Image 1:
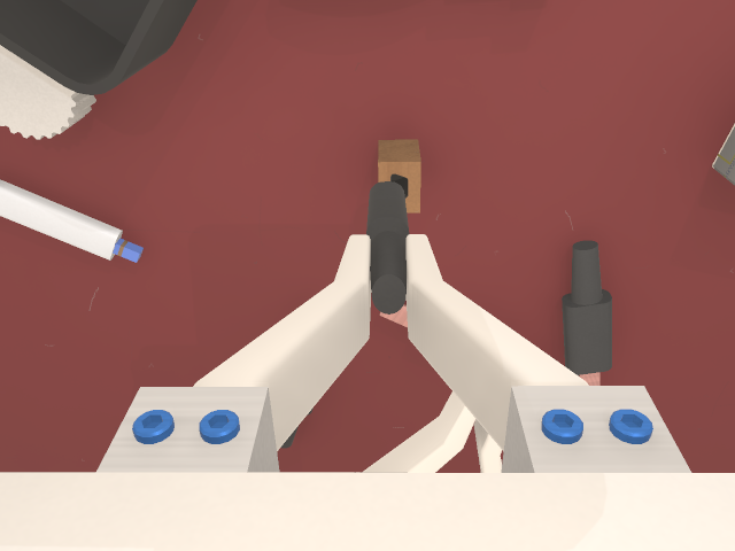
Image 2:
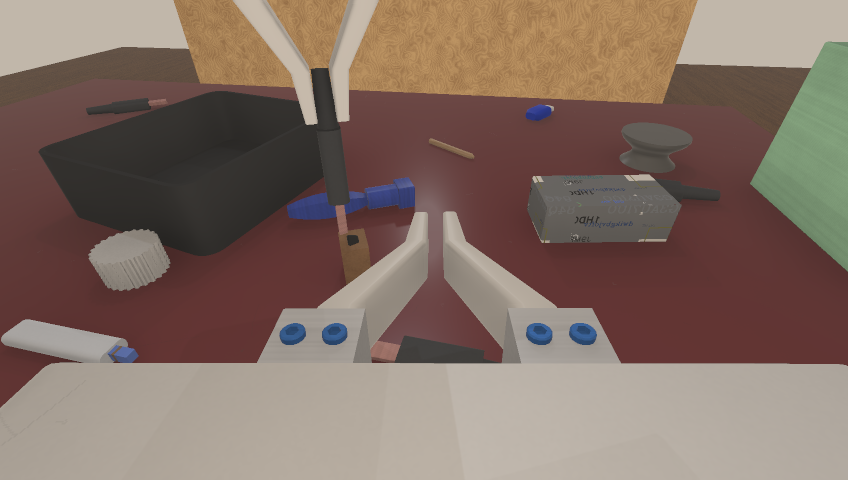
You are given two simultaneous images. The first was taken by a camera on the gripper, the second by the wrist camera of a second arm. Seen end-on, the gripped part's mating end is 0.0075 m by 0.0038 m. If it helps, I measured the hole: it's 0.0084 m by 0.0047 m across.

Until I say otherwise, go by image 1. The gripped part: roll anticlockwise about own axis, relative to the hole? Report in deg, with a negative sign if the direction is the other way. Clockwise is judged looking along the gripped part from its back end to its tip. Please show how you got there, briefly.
Across its tip, its midline runs from (379, 196) to (393, 195)
Matched to the hole, that would run from (379, 196) to (393, 195)
So it's rolled about 0°
Answer: 0
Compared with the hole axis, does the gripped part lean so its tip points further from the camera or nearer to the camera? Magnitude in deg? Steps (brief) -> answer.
If it were straight, the gripped part would be seen about 24° from end-on
It's seen about 16° from end-on
Its back end leans 24 - 16 = 8° nearer to the camera, so its tip points further from the camera
Answer: further, 8 degrees
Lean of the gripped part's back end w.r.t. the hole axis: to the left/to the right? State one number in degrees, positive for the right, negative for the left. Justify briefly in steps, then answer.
Tip at (386, 196)
50 mm back along its center line: (388, 260)
If it were straight, that would be at (387, 289)
The difference has a component of 2.0 px to the right
At about 4.7 px/mm, that's 2.0 / 4.7 = 0.4 mm
Its back end leans asin(0.4 / 50) = 0° that way
Answer: 0
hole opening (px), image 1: (399, 188)
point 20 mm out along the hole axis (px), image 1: (400, 217)
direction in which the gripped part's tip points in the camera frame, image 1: [0.02, -0.39, 0.92]
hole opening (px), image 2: (352, 239)
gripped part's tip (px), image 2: (343, 231)
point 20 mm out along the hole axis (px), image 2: (347, 202)
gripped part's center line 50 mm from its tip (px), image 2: (326, 117)
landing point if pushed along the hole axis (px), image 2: (344, 241)
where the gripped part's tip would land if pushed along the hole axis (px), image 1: (386, 188)
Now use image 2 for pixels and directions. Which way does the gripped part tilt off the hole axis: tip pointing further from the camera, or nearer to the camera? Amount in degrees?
nearer, 8 degrees
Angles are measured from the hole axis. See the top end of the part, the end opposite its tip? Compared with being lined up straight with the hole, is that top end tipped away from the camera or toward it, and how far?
Away from the camera, 8 degrees.
